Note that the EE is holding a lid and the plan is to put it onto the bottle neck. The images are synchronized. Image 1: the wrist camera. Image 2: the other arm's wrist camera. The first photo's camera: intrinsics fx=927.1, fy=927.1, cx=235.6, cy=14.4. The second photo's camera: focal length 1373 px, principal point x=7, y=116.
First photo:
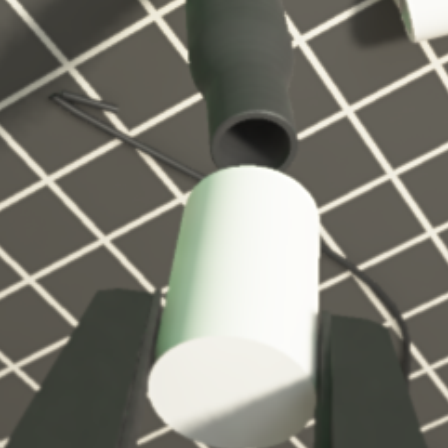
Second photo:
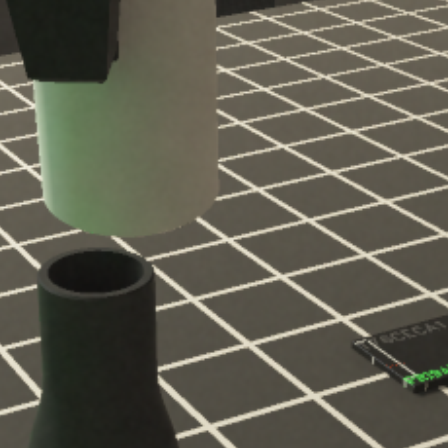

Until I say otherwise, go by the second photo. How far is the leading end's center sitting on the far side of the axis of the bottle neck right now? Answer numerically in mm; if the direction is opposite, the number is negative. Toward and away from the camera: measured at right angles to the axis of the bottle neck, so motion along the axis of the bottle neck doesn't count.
-1.8
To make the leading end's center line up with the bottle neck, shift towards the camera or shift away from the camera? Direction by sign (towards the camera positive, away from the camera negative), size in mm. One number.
-1.8
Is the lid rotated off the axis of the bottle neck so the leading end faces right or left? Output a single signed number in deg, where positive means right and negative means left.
1.2
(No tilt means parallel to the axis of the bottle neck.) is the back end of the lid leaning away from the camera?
no
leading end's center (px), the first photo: x=251, y=218
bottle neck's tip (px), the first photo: x=254, y=147
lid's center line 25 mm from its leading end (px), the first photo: x=235, y=365
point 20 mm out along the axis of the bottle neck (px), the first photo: x=269, y=244
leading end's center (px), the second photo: x=130, y=189
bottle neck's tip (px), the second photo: x=95, y=271
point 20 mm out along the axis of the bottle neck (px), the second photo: x=88, y=100
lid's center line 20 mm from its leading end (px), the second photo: x=121, y=19
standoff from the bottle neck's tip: 10.4 mm
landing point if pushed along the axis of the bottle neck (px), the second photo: x=133, y=277
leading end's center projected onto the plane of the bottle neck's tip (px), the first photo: x=245, y=171
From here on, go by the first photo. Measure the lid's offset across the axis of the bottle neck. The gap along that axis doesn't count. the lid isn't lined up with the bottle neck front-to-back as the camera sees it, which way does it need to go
forward, toward the camera
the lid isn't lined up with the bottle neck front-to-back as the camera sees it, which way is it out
back, away from the camera
